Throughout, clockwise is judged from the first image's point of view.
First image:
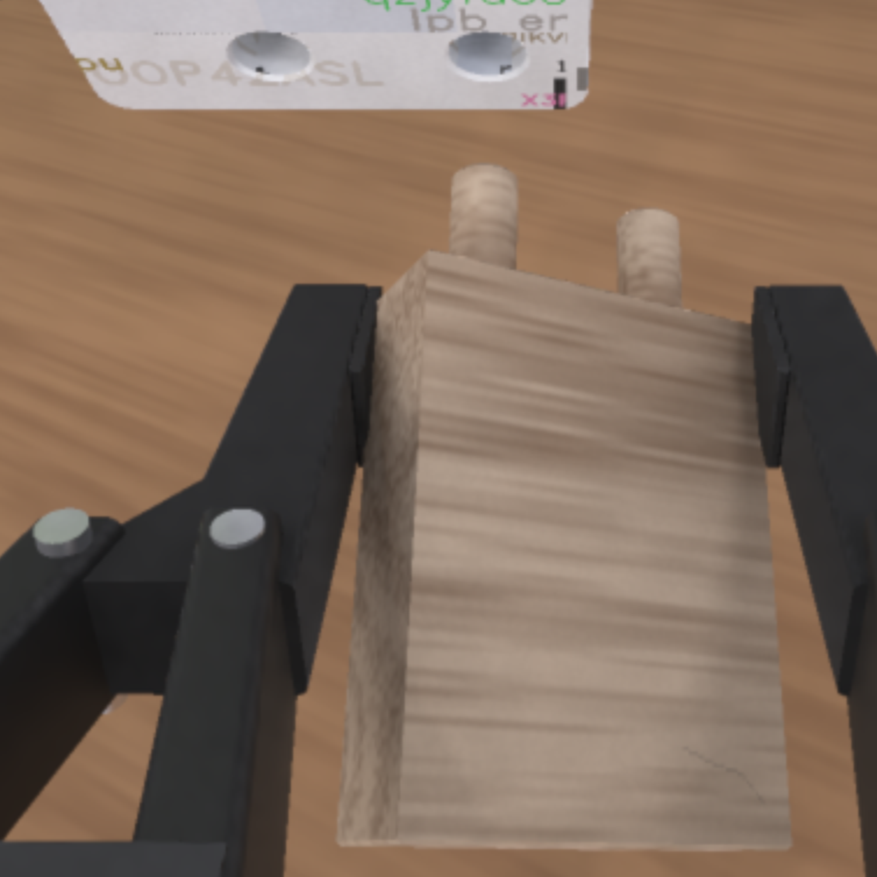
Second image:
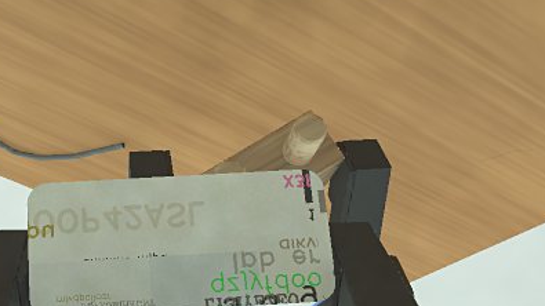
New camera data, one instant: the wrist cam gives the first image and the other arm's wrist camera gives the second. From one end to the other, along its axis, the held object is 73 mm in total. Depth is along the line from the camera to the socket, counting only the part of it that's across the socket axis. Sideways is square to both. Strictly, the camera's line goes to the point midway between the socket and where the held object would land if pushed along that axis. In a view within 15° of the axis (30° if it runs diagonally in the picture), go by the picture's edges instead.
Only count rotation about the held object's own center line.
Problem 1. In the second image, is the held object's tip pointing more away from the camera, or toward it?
toward
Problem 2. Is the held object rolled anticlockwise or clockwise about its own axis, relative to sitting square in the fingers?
clockwise
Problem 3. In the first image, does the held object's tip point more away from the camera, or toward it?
away
